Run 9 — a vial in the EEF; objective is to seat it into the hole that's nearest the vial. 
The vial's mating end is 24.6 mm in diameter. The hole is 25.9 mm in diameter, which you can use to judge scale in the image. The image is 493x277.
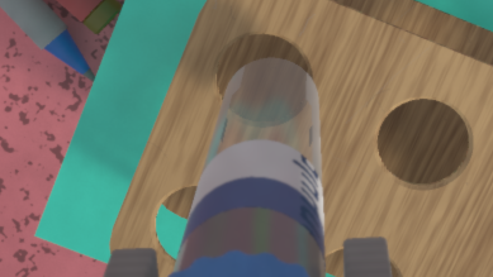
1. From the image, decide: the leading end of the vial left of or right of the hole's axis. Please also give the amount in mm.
Right, 3.9 mm
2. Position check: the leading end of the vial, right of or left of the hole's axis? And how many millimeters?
Right, 3.9 mm
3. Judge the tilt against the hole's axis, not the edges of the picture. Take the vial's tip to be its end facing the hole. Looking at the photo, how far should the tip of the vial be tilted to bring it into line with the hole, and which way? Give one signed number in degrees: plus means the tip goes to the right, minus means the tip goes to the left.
3°
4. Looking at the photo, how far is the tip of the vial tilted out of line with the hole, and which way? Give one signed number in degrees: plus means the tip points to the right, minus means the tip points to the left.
-3°
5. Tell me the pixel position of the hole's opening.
(262, 79)
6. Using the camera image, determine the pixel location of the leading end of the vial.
(271, 101)
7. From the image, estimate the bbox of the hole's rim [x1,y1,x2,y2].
[215, 34, 308, 123]
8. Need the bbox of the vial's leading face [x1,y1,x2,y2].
[229, 61, 313, 140]
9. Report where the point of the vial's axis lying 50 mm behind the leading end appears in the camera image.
(257, 213)
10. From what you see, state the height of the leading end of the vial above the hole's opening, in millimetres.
10.7 mm
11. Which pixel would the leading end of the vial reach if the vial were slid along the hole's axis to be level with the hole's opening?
(275, 85)
